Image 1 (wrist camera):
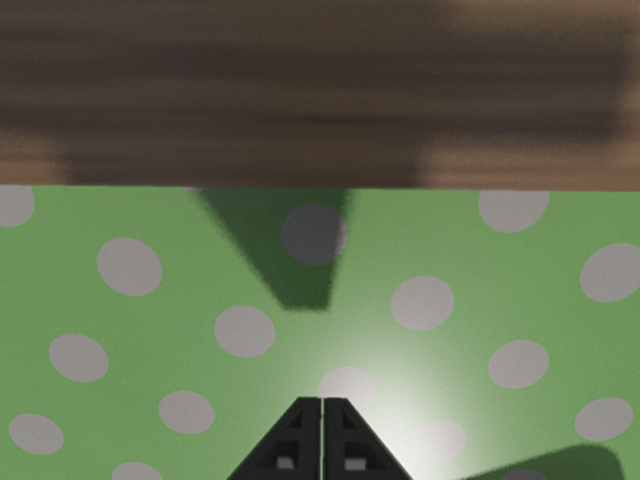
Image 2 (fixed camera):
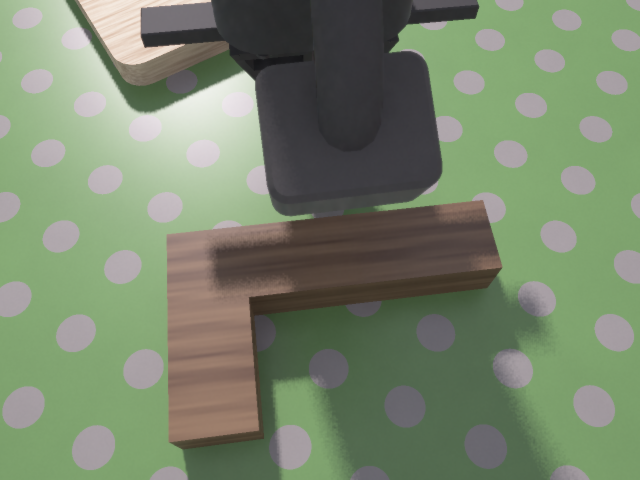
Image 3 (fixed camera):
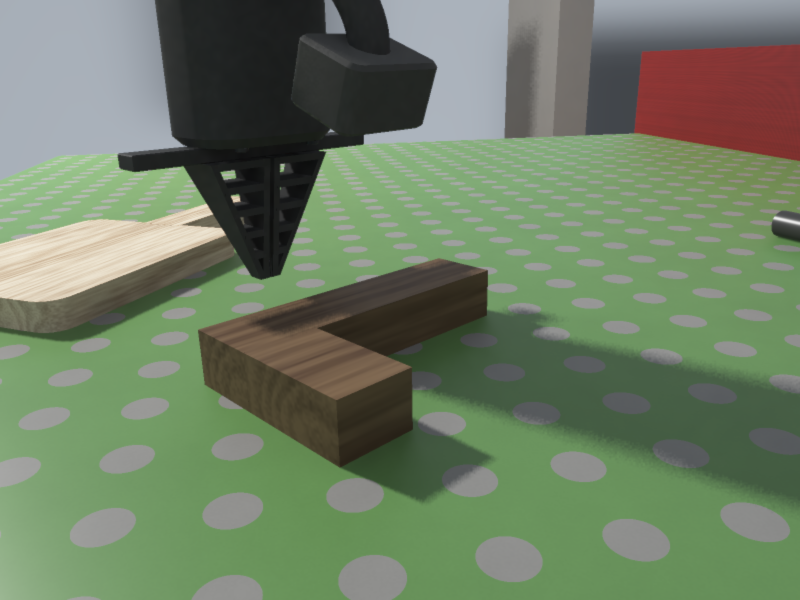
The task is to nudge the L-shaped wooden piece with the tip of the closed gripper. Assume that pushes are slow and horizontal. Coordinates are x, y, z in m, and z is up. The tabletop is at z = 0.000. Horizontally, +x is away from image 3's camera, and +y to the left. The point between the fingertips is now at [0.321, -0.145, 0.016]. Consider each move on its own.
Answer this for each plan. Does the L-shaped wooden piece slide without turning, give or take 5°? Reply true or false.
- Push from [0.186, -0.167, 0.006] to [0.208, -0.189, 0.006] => false
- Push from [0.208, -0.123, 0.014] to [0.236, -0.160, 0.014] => true
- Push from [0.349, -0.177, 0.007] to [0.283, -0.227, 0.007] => false
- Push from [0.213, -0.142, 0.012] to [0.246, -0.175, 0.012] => true
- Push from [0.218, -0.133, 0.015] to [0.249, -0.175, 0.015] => true
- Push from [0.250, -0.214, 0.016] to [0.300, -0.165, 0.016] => false
